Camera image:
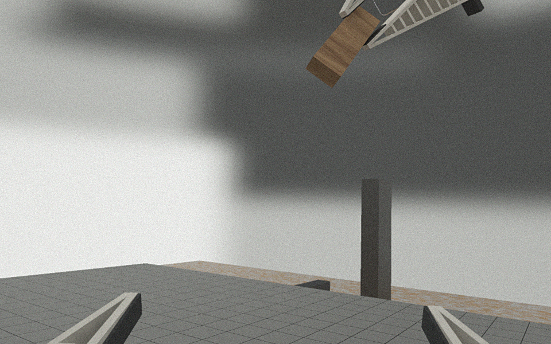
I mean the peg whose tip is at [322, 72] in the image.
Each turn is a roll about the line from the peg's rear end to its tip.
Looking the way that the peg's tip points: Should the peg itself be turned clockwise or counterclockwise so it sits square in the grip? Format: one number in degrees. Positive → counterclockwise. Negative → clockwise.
22
